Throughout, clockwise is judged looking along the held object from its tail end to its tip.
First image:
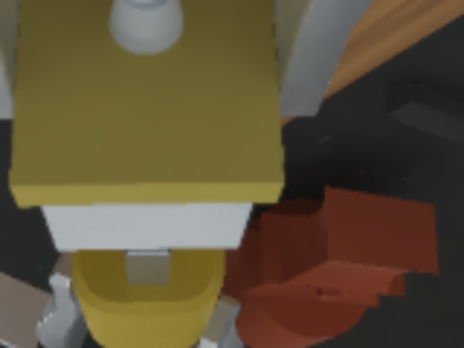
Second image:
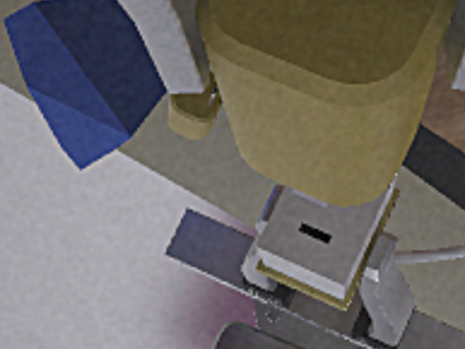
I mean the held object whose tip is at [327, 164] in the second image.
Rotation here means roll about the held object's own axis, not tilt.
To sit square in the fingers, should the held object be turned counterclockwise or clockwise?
counterclockwise
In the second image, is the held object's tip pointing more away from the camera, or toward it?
away
